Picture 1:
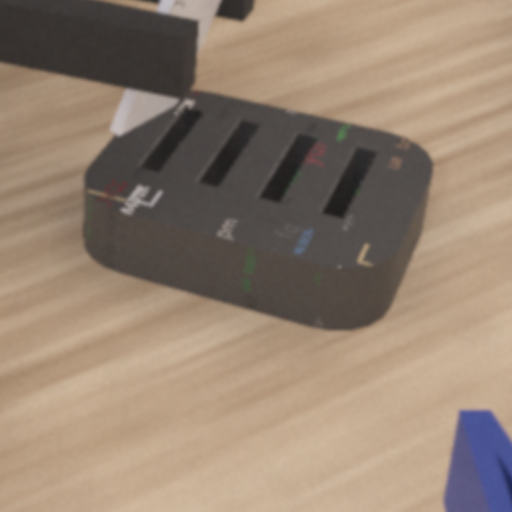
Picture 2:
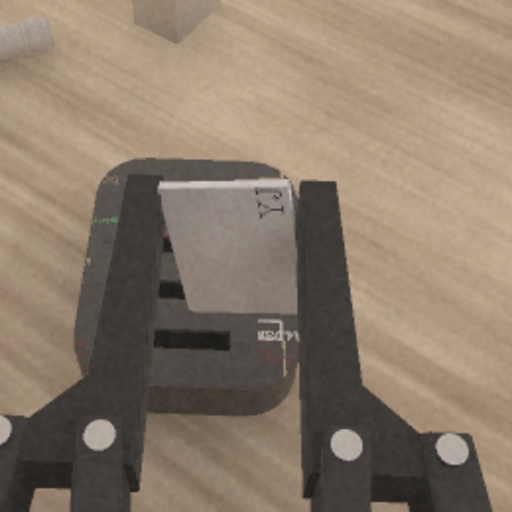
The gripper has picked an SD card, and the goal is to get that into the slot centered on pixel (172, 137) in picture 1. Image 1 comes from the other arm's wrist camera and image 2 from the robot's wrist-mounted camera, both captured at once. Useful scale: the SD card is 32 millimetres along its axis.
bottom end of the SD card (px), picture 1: (144, 117)
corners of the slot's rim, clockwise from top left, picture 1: (186, 105), (204, 109), (157, 171), (138, 166)
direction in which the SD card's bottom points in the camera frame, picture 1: [-0.31, 0.82, 0.48]
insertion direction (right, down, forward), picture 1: [0.00, 0.84, 0.55]
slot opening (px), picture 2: (168, 338)
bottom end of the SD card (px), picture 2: (247, 309)
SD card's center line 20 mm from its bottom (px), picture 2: (232, 234)
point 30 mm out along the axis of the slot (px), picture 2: (161, 264)
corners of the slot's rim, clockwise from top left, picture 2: (109, 328), (228, 332), (228, 349), (107, 344)
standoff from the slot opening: 13.7 mm
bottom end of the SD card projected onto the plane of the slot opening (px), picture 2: (245, 340)
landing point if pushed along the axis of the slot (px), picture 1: (142, 178)

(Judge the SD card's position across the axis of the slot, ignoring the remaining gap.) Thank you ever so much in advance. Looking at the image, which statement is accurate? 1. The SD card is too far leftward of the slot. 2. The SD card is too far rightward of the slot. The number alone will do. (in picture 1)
1

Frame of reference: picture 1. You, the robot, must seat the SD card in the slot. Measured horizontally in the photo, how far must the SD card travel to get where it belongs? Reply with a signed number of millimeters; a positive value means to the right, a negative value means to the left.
+5.6 mm

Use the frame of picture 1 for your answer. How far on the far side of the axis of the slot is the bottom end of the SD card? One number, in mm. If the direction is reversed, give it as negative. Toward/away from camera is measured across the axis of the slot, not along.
-15.6

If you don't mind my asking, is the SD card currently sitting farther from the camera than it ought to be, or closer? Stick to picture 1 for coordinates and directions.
closer

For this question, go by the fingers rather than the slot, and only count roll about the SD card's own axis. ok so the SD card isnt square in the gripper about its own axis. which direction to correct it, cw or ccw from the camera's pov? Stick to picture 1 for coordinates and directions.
ccw

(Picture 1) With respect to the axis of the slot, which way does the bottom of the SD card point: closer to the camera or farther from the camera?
closer

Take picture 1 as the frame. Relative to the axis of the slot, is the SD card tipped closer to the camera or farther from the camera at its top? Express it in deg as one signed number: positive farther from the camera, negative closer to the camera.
5

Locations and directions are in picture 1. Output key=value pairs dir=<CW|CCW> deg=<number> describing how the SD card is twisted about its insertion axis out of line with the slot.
dir=CW deg=7

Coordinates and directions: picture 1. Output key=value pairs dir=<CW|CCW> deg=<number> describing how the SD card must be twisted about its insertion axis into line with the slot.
dir=CCW deg=7

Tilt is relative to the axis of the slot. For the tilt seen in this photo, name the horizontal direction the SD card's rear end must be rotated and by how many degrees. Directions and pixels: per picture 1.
Left, 18°
